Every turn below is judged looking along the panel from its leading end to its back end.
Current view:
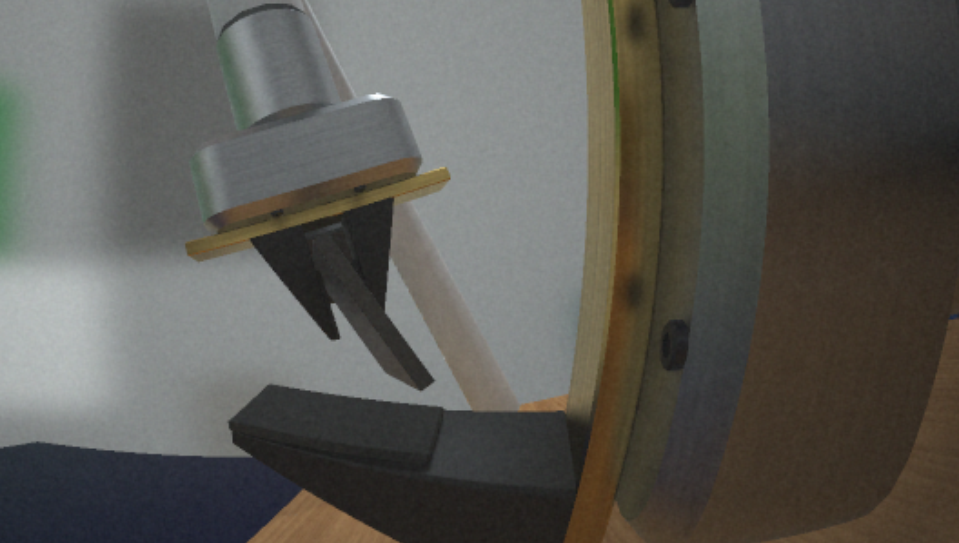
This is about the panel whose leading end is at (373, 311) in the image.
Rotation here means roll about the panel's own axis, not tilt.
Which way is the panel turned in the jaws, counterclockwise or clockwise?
Counterclockwise

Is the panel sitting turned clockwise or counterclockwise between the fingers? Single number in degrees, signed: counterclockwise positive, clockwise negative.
18
